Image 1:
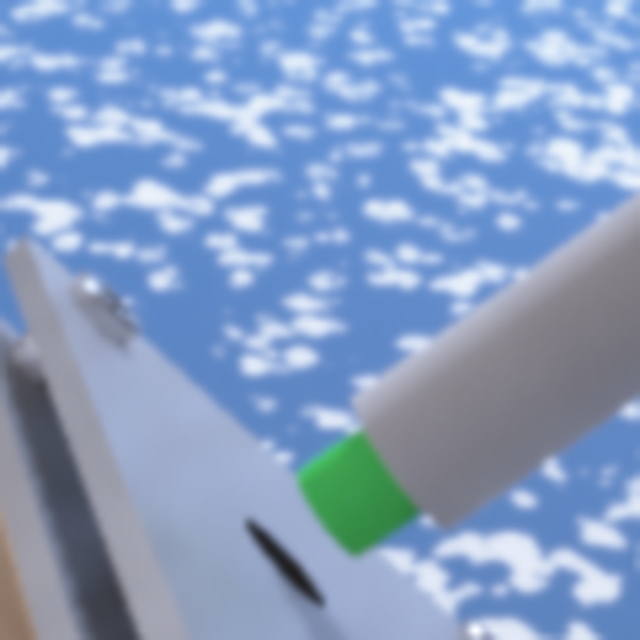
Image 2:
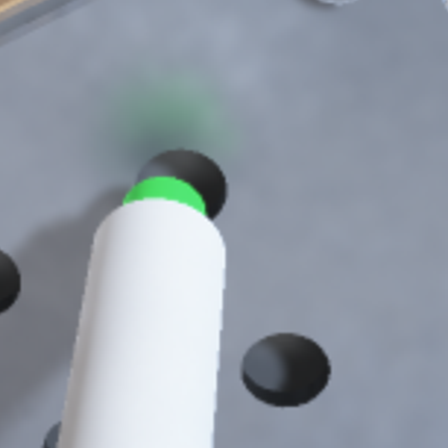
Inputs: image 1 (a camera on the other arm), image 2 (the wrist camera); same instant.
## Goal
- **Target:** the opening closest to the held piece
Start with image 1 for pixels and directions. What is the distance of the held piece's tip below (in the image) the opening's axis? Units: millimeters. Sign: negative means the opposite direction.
-0.4
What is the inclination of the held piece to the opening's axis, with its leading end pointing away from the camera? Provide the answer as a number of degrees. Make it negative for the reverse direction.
3
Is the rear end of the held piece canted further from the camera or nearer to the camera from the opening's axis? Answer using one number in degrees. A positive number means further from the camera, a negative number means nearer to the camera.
-3
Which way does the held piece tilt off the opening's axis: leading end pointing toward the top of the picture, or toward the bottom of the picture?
up
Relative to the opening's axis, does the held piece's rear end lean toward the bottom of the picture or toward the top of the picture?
down
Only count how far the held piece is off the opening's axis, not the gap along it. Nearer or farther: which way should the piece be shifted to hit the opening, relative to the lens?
Farther
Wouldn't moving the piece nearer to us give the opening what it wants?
No
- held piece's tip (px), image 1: (327, 515)
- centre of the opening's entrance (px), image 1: (285, 562)
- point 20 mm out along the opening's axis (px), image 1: (530, 339)
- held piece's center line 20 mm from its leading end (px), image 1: (603, 321)
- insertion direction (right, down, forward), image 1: [-0.72, 0.66, 0.23]
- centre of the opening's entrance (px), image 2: (180, 190)
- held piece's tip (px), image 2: (164, 209)
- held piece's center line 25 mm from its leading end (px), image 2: (135, 436)
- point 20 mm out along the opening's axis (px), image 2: (182, 331)
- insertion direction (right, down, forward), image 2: [0.12, -0.41, 0.91]
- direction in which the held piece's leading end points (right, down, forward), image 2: [0.18, -0.51, 0.84]
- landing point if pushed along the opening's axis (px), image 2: (164, 184)
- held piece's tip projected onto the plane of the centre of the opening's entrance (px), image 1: (277, 560)
